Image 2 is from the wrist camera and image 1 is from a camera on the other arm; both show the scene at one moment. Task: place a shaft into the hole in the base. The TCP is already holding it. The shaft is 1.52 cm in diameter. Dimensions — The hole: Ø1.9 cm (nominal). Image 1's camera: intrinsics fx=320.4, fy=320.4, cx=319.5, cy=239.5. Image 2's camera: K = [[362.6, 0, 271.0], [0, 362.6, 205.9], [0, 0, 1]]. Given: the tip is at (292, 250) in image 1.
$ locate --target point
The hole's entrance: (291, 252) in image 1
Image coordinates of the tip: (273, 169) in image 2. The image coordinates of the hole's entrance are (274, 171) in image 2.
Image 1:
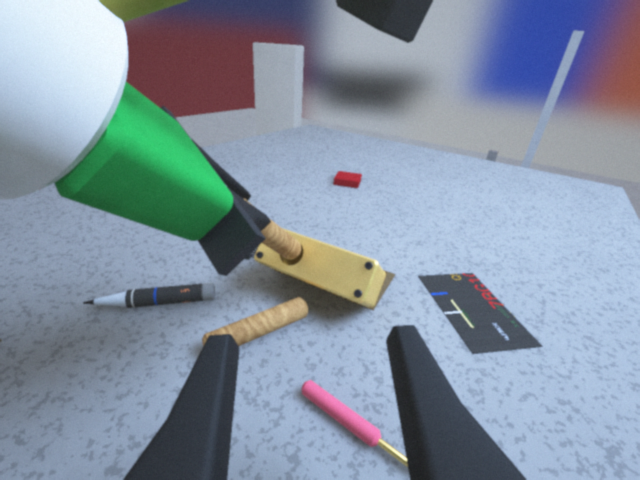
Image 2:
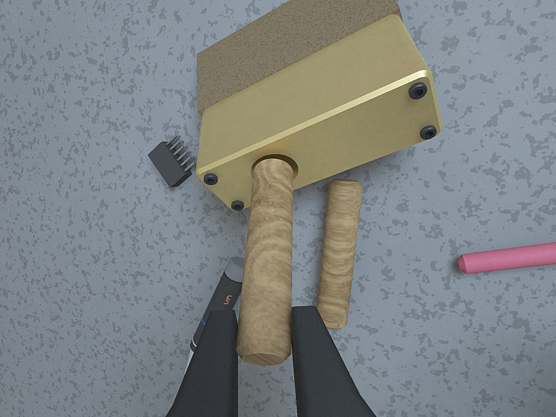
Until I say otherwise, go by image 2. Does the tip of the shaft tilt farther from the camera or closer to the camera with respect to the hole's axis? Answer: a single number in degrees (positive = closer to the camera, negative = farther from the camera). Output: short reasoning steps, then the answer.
If it were straight, the shaft would be seen about 46° from end-on
It's seen about 46° from end-on
Its back end leans 46 - 46 = 0°
Answer: 0
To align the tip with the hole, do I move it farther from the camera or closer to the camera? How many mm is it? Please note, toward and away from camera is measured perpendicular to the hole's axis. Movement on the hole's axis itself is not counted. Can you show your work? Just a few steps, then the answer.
Image 2: tip at (273, 169), hole at (274, 171)
Image 1: tip at (292, 250), hole at (291, 252)
Let g be the gap along the axis, d the offset away from image 2's camera, and s the offset to the right in image 2
s ≈ -0.3 mm
In image 2 it looks -1.0 mm out along the axis: 0.72 g + 0.69 d = -1.0
In image 1 it looks -2.1 mm across the axis (down is positive): 0.96 d + 0.27 s = -2.1
Solving: g = 0.6 mm, d = -2.1 mm
Answer: 2.1 mm farther
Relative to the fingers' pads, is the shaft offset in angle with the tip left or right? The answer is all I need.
Right
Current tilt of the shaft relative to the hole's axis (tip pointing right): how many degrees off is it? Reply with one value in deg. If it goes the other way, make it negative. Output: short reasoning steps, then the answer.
Tip at (273, 169)
50 mm back along its center line: (266, 287)
If it were straight, that would be at (281, 287)
The difference has a component of 14.3 px left
At about 3.29 px/mm, that's 14.3 / 3.29 = 4.3 mm
Its back end leans asin(4.3 / 50) = 5° that way, so its tip points right
Answer: 5
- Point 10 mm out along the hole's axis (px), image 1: (285, 249)
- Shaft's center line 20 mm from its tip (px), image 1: (279, 241)
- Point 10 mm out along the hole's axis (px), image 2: (275, 190)
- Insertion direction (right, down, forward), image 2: [-0.04, -0.78, 0.62]
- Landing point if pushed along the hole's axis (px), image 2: (273, 168)
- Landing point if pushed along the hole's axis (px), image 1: (293, 250)
